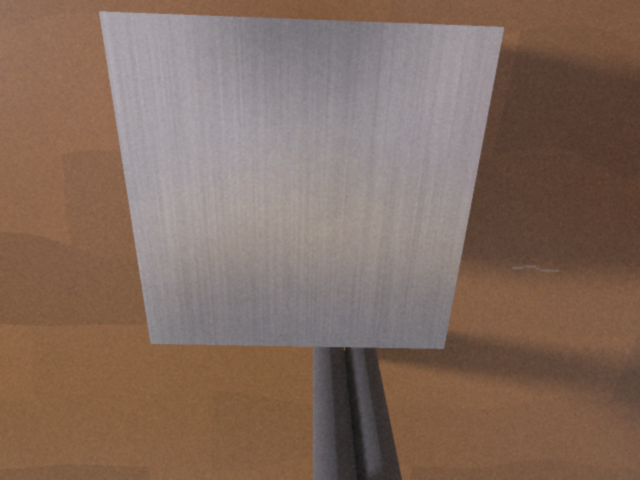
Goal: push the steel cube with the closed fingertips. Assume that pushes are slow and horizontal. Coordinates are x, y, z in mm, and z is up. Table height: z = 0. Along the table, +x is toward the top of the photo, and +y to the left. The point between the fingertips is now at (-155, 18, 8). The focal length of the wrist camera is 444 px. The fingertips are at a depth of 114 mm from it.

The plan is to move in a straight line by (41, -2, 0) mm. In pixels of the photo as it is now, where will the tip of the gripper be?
(356, 203)

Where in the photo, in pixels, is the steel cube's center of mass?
(303, 164)

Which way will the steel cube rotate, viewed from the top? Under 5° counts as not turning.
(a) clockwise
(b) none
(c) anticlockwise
c

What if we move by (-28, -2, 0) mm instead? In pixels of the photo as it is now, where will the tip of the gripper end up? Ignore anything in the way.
(347, 433)

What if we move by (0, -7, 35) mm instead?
(394, 475)
